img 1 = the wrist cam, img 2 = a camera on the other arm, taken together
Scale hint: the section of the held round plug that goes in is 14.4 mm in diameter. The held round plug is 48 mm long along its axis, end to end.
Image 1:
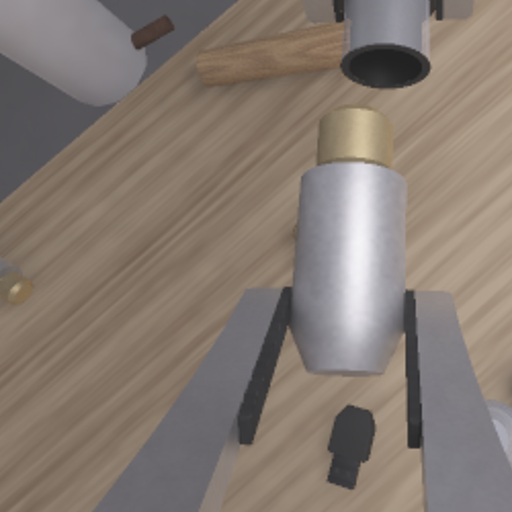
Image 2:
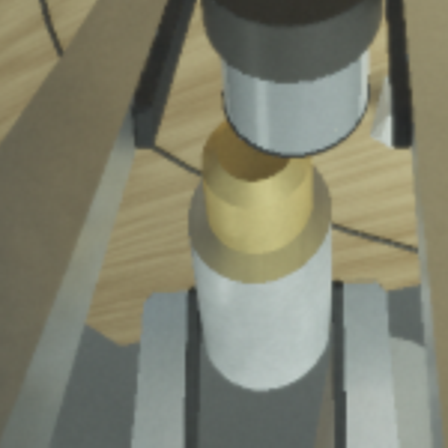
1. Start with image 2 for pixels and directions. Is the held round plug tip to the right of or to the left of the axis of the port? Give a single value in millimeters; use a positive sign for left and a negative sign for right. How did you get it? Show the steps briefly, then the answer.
Tip at [255, 145], port at [296, 89]
Gap along the axis ≈ 10.9 mm
Pushed straight in, it lands at [251, 92]
Its miss has a component of 44.6 px left
Scale that way ≈ 8.18 px/mm
Offset = 44.6 / 8.18 = 5.5 mm
Final answer: 5.5
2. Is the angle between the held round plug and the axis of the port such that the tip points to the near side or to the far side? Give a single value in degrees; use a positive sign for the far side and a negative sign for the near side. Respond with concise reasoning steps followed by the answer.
Tip at [255, 145]
30 mm back along its center line: [264, 276]
If it were straight, that would be at [265, 268]
The difference has a component of 8.1 px to the near side
At about 7.02 px/mm, that's 8.1 / 7.02 = 1.2 mm
Its rear end leans asin(1.2 / 30) = 2° that way, so its tip points to the far side
Final answer: 2
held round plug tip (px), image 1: [356, 116]
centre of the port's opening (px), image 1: [385, 67]
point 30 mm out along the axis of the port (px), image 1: [382, 210]
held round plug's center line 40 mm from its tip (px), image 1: [347, 324]
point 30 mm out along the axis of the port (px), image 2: [300, 224]
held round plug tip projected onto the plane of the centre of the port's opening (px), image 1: [358, 66]
